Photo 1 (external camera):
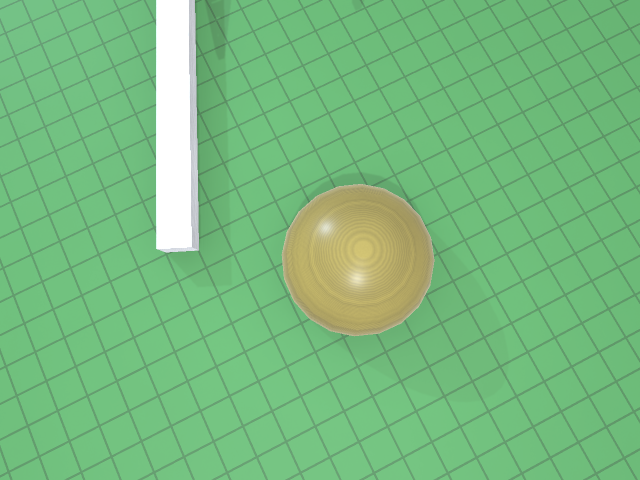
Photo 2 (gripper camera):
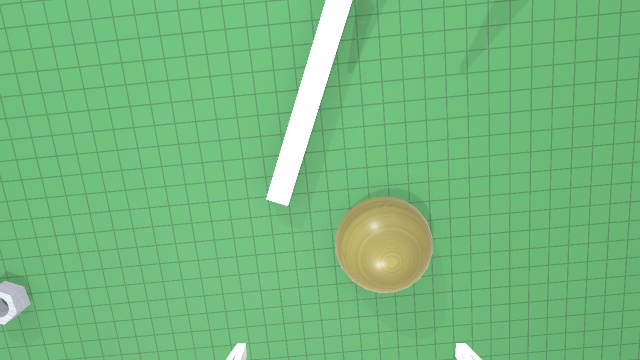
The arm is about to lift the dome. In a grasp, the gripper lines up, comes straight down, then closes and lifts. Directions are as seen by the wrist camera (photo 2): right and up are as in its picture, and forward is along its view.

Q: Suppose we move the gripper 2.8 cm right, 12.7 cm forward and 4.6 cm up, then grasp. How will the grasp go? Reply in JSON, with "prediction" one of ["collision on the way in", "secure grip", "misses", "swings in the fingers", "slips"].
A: {"prediction": "misses"}

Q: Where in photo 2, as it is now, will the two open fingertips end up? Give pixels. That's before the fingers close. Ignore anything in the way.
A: (326, 193) and (428, 193)

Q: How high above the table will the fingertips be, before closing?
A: 2.6 cm

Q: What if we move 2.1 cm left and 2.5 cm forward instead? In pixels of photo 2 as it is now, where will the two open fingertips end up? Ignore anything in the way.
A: (206, 320) and (379, 319)
